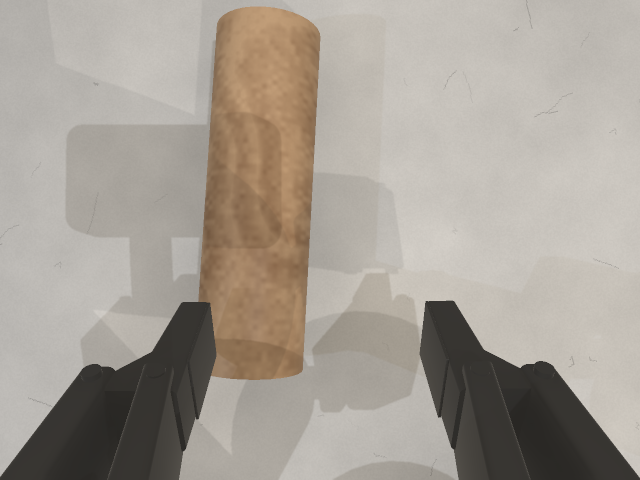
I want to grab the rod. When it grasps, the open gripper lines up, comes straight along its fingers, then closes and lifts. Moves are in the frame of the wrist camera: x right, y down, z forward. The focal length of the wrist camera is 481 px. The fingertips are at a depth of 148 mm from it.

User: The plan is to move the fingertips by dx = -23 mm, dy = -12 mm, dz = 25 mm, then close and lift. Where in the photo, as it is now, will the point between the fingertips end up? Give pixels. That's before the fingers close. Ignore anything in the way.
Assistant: (255, 281)

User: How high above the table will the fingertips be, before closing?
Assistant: 22 mm

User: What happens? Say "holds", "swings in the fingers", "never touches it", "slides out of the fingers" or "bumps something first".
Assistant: holds

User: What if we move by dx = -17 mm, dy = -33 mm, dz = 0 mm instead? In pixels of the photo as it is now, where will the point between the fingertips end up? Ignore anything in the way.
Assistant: (262, 220)

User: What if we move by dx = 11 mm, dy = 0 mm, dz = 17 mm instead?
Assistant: (349, 319)
